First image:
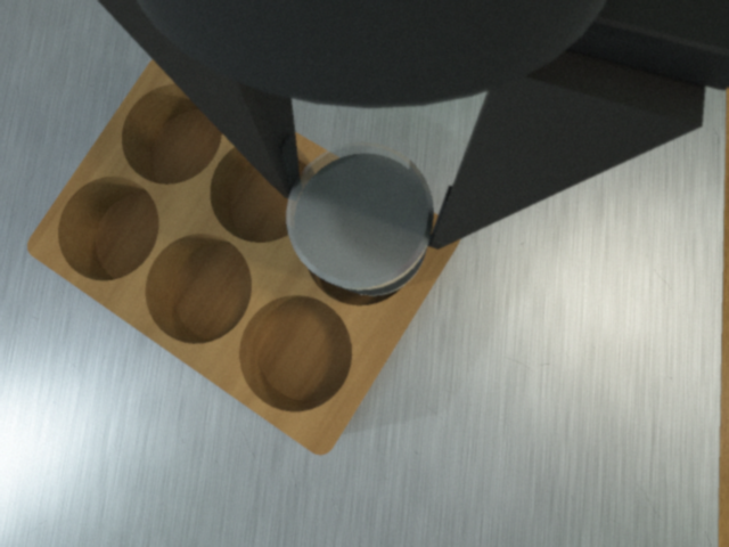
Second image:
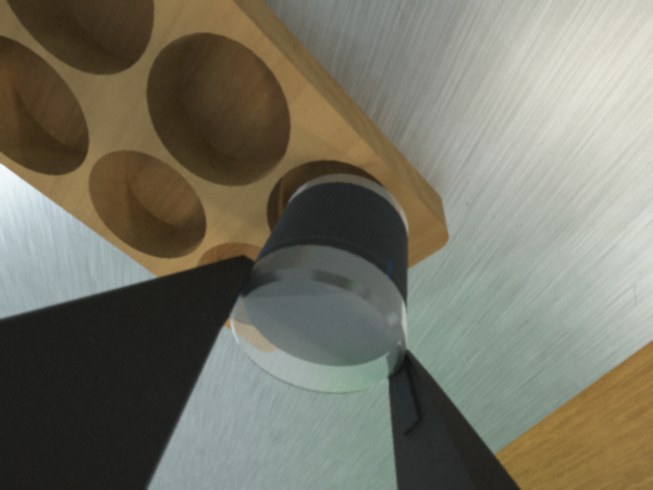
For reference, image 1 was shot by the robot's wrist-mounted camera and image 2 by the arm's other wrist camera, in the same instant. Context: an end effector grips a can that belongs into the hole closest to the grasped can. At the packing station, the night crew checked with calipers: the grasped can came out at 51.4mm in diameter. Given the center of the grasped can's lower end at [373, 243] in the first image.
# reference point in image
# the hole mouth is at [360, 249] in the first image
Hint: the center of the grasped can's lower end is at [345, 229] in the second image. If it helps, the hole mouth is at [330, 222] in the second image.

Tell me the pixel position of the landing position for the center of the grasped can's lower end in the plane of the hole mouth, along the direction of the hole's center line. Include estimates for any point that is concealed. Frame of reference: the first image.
[373, 244]
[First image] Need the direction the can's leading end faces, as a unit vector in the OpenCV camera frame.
[0.11, 0.10, 0.99]
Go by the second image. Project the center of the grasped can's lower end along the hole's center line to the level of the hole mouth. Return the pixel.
[346, 223]
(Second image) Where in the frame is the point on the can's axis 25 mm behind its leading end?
[334, 266]
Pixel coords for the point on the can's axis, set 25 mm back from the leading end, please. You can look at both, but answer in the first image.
[368, 232]
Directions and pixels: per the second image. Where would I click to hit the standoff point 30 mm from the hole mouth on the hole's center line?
[317, 265]
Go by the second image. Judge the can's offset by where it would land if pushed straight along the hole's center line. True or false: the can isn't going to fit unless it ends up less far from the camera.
False
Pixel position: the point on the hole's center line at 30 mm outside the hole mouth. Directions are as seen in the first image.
[354, 236]
